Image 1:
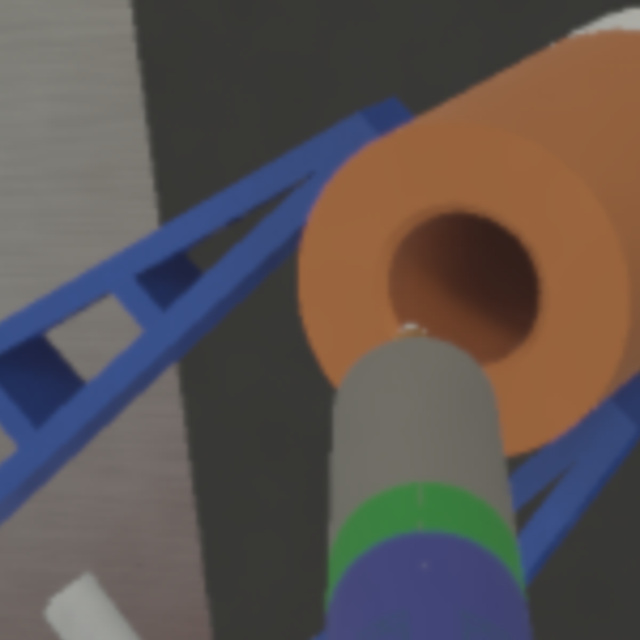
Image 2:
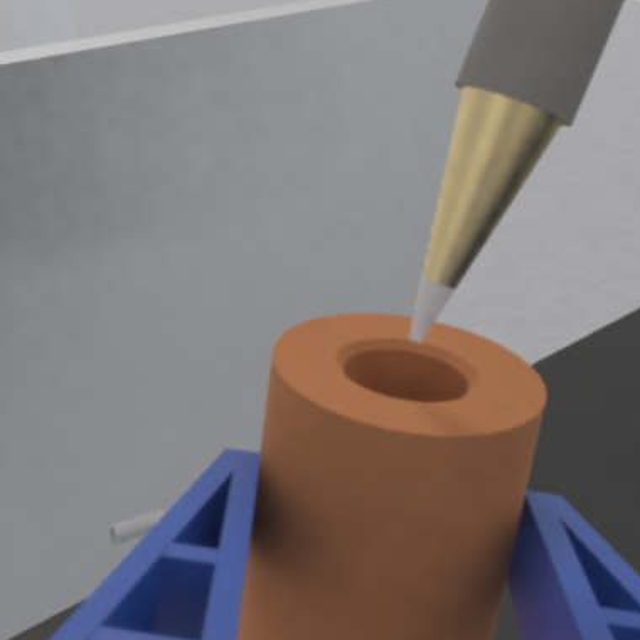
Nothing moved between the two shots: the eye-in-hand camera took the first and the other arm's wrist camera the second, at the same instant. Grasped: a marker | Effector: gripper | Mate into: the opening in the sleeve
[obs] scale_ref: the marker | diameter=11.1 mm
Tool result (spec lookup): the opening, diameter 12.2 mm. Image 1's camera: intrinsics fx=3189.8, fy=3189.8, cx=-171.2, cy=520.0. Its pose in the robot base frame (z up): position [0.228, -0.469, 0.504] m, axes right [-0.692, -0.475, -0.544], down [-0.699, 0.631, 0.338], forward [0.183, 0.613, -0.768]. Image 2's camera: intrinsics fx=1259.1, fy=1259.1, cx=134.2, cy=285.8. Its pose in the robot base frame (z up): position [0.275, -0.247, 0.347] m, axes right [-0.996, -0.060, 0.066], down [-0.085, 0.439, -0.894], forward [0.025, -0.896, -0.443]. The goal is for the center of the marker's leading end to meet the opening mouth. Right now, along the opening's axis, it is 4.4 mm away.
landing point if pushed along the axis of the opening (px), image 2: (407, 382)
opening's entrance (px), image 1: (459, 292)

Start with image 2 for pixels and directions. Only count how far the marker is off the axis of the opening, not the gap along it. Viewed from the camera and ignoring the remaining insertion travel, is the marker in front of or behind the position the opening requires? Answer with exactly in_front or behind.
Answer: in_front

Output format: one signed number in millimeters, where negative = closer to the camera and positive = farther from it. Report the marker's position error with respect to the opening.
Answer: -3.0
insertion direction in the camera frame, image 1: [0.51, -0.30, 0.81]
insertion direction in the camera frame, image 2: [-0.07, 0.92, 0.39]
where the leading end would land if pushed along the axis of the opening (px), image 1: (431, 316)

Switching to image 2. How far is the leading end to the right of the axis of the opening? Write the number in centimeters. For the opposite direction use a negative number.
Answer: 0.03
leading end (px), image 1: (410, 330)
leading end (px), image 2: (414, 340)
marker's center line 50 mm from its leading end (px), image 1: (422, 536)

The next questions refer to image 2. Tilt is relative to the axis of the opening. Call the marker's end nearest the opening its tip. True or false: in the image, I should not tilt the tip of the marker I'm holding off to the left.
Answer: True

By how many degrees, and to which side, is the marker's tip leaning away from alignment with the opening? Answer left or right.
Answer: 12 degrees, left
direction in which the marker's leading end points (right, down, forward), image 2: [-0.35, 0.93, 0.13]
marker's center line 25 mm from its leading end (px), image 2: (519, 88)
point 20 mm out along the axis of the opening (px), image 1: (359, 361)

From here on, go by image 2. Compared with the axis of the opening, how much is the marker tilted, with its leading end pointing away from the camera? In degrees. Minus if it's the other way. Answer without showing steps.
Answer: -18
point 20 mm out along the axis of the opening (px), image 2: (440, 172)
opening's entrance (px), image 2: (407, 368)
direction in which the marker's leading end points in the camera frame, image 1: [0.16, -0.30, 0.94]

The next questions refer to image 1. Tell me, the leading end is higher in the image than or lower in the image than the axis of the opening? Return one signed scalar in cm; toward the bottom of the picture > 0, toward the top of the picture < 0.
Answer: 0.22

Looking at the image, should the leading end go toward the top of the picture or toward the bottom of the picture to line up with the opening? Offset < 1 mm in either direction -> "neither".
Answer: up
